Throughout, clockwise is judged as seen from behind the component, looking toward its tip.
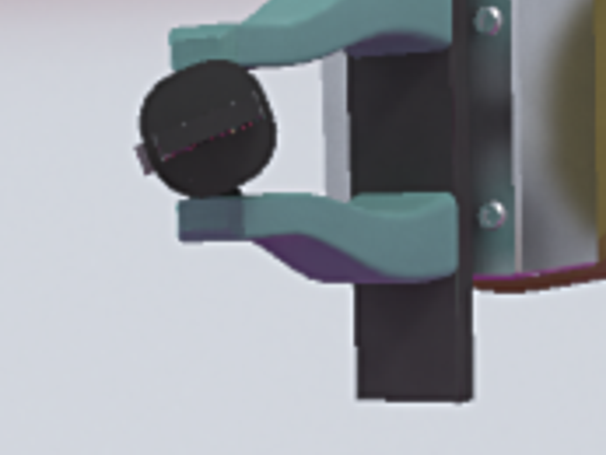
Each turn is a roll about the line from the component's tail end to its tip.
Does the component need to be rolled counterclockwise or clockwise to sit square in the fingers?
Counterclockwise
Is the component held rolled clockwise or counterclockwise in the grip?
Clockwise
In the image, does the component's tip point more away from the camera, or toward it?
Toward
